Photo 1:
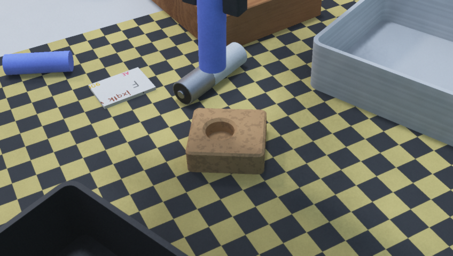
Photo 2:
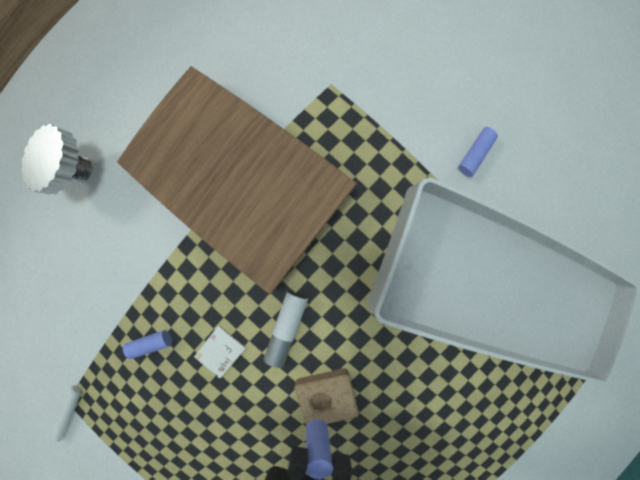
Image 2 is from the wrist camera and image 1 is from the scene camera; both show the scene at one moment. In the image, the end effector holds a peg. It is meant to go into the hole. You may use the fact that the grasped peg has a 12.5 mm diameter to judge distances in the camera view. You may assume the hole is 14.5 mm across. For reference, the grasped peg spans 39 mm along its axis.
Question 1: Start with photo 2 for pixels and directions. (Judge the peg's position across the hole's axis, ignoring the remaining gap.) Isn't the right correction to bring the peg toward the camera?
No
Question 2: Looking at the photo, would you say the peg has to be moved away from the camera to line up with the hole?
Yes
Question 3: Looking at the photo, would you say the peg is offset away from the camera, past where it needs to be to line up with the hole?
No
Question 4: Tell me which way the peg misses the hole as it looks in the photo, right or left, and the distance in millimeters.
Left, 3 millimeters
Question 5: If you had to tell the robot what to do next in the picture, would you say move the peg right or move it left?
I'd say move it right.
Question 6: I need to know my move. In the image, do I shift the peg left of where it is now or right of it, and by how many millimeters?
Right of it, 3 mm
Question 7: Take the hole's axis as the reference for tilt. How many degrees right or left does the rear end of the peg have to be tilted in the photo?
2° left.
